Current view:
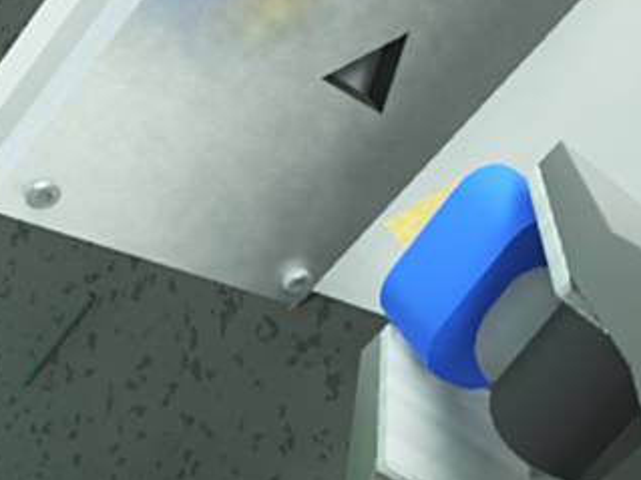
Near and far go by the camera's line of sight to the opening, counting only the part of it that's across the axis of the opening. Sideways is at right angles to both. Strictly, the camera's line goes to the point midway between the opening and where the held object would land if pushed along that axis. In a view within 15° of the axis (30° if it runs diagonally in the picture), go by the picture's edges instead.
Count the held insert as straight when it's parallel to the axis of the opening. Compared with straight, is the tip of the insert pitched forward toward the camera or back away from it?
The tip is pitched back away from the camera.
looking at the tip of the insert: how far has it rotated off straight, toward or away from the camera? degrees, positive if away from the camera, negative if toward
+10°
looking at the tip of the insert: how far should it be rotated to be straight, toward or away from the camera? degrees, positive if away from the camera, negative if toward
-10°
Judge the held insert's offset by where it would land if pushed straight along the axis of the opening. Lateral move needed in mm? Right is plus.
5.6 mm
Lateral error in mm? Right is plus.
-5.6 mm
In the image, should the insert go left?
No
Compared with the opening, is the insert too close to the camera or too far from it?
Too far
